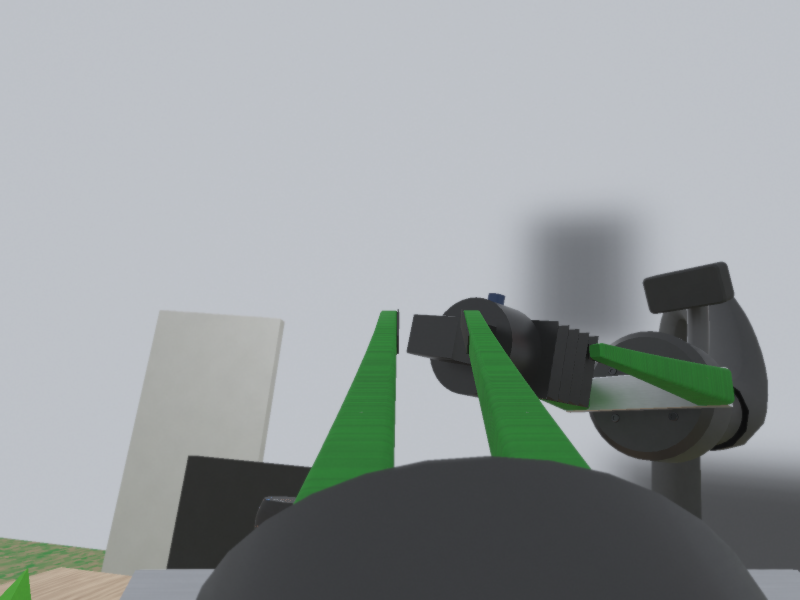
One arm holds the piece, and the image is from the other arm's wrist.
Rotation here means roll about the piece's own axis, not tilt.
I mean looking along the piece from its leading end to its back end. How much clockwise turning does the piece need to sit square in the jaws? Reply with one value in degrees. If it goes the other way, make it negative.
-12
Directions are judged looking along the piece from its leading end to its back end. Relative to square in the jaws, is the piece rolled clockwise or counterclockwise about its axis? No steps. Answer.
clockwise
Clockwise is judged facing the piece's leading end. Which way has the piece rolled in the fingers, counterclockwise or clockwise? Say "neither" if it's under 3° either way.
clockwise
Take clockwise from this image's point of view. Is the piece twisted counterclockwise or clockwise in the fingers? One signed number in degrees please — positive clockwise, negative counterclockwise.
12
